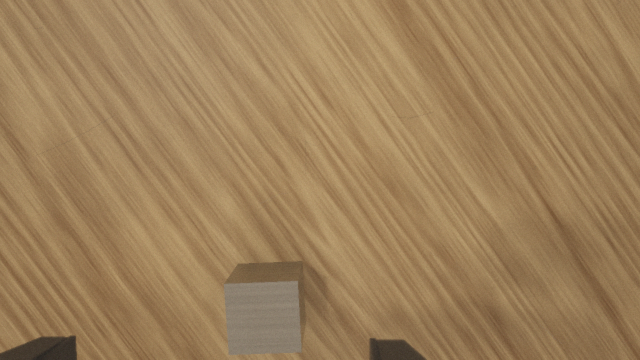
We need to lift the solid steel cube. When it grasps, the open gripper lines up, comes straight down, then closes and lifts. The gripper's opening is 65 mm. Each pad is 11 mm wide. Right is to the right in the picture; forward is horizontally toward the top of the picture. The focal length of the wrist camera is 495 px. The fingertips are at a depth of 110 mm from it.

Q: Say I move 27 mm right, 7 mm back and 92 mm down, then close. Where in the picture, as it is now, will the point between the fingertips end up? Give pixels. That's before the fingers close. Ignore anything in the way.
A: [339, 272]

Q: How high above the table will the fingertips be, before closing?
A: 20 mm

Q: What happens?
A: A finger hits the solid steel cube on the way in.

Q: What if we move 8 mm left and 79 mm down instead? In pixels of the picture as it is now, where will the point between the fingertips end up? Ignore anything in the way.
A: [247, 262]

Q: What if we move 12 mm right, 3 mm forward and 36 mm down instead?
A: [291, 291]

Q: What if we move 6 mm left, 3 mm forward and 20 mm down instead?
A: [217, 313]

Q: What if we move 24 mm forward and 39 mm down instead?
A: [250, 221]
